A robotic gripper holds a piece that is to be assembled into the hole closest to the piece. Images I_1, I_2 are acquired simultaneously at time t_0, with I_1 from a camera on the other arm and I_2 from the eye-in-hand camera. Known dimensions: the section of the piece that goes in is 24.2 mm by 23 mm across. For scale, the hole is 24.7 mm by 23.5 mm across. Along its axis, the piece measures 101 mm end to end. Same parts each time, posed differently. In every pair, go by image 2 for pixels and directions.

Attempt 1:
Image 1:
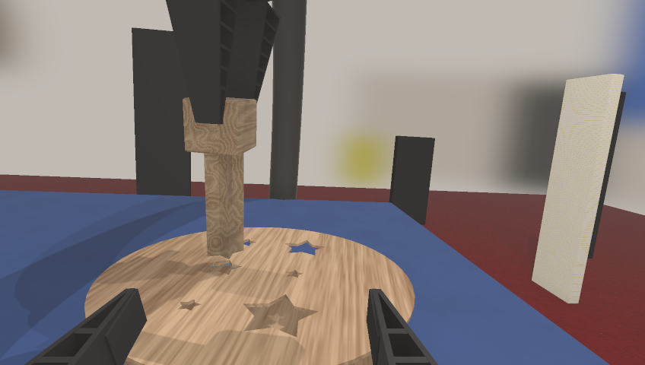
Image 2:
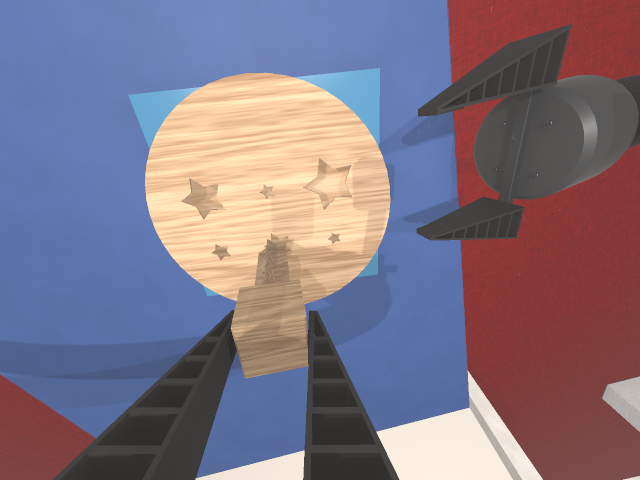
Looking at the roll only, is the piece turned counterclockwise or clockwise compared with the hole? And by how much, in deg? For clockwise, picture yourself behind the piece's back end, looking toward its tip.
3° clockwise
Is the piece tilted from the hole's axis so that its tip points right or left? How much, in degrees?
6° left
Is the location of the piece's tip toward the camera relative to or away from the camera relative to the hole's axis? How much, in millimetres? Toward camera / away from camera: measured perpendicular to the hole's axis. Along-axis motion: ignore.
1 mm away
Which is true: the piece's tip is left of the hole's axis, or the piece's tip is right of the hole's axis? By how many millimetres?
2 mm left
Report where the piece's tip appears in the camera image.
(274, 251)
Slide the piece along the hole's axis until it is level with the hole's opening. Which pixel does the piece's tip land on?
(275, 245)

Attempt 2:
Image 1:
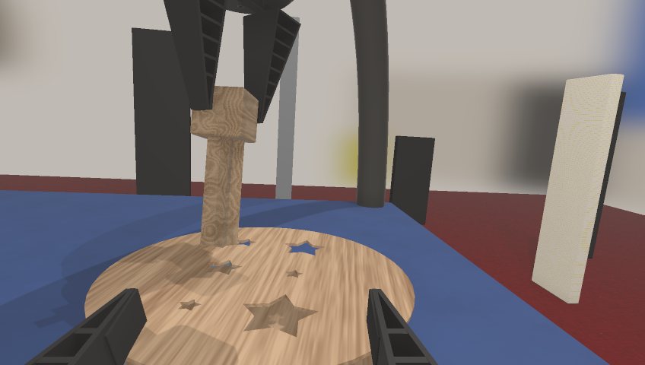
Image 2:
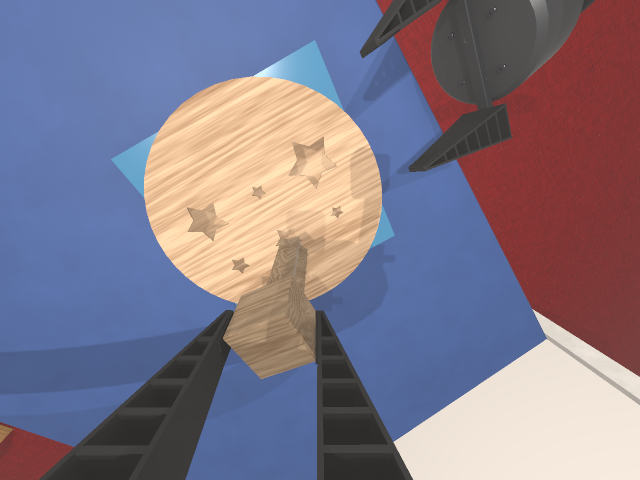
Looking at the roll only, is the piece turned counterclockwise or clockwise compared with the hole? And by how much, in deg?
1° clockwise
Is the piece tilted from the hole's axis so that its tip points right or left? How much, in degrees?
9° right
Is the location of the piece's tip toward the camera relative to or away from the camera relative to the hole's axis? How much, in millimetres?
2 mm away
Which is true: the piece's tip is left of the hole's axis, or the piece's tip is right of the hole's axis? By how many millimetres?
3 mm right
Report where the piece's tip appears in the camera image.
(292, 247)
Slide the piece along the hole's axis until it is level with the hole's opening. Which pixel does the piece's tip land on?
(292, 240)

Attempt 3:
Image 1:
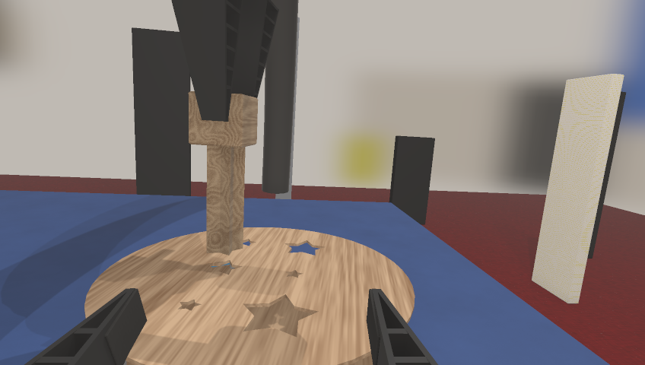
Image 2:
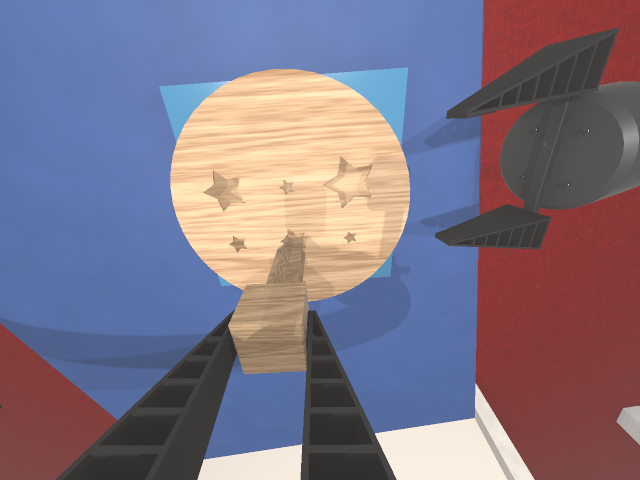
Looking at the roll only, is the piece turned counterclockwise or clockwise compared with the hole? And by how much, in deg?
0°
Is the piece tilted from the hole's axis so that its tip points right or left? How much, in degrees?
0°
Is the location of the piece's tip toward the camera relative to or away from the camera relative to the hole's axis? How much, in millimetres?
0 mm
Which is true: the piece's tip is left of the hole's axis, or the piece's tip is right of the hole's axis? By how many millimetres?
0 mm
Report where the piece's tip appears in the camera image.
(292, 247)
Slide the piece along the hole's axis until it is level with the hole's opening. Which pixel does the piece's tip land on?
(293, 240)

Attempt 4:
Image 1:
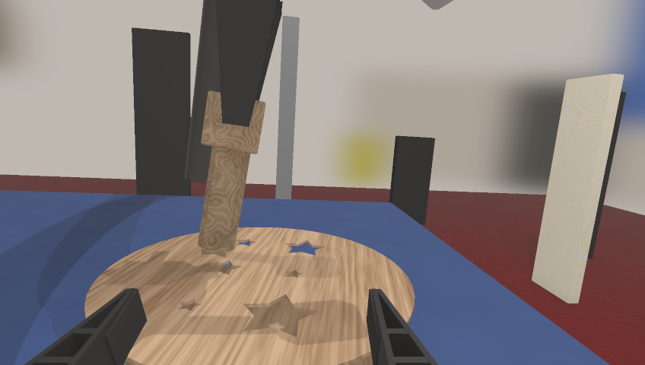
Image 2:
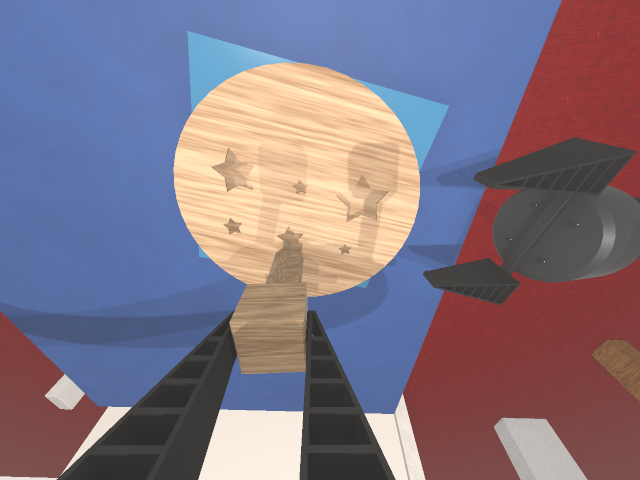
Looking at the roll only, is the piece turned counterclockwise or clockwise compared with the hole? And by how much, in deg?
15° counterclockwise
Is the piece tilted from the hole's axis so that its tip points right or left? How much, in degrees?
0°
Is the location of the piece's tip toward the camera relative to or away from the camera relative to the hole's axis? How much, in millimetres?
4 mm away
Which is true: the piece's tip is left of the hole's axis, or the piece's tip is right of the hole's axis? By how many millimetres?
3 mm right
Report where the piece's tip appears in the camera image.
(291, 251)
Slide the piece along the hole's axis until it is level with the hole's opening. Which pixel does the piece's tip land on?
(292, 243)

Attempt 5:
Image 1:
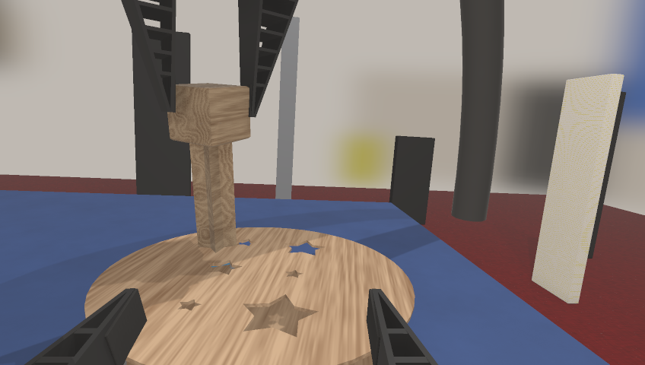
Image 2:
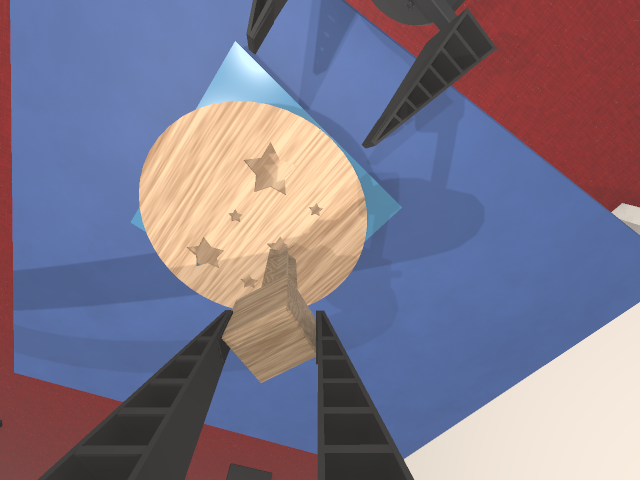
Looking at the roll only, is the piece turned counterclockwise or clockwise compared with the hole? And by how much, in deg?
22° clockwise
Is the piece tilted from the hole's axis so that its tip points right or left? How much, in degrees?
4° left
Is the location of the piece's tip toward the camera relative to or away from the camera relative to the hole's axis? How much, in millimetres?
2 mm toward
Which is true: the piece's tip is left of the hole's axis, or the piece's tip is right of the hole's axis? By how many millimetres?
3 mm right
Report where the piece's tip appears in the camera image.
(281, 257)
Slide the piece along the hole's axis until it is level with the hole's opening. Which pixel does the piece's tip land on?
(283, 248)
